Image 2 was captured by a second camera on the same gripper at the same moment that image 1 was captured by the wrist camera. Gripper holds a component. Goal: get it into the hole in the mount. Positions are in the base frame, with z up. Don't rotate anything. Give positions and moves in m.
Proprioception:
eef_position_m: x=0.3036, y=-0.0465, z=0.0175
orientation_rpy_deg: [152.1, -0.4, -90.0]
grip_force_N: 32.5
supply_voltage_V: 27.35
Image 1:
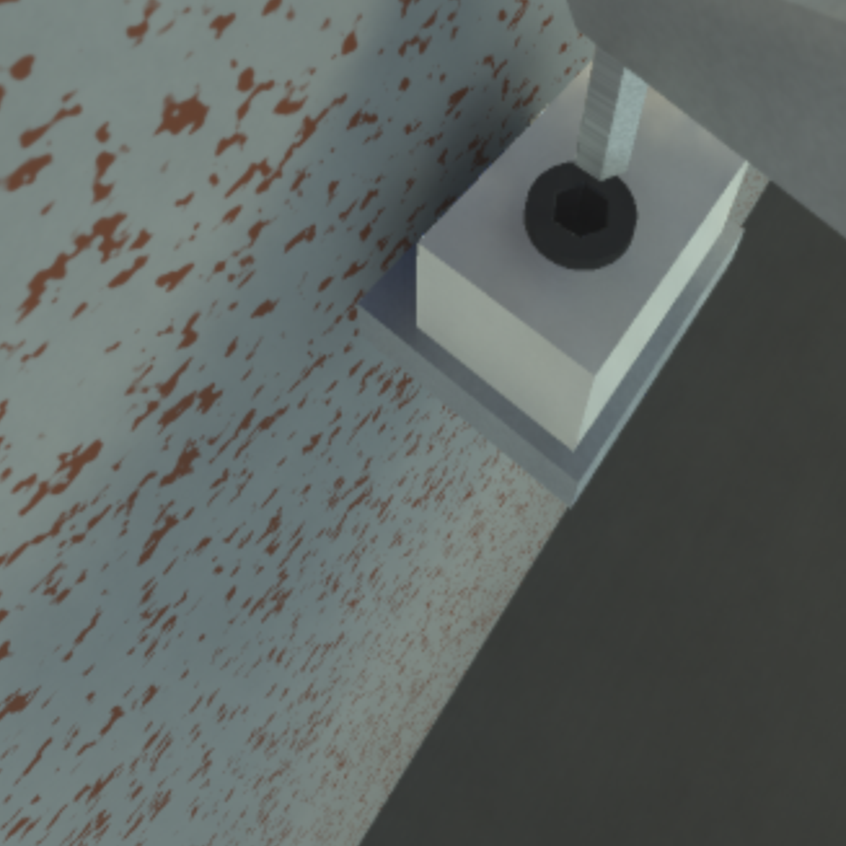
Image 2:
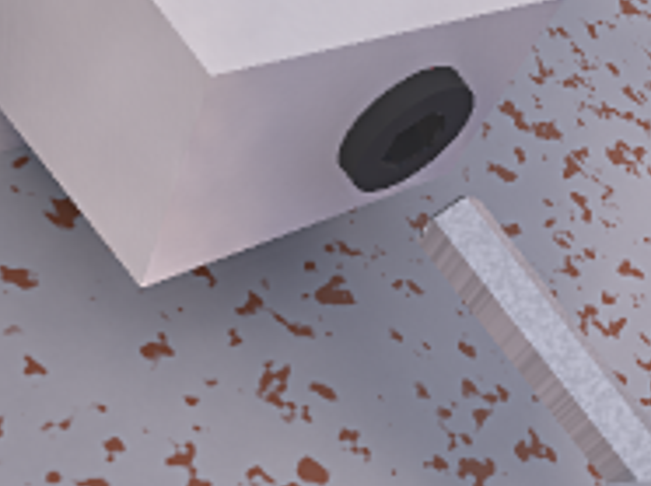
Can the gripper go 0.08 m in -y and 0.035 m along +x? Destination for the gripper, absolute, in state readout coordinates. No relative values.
x=0.3386, y=-0.1265, z=0.0175
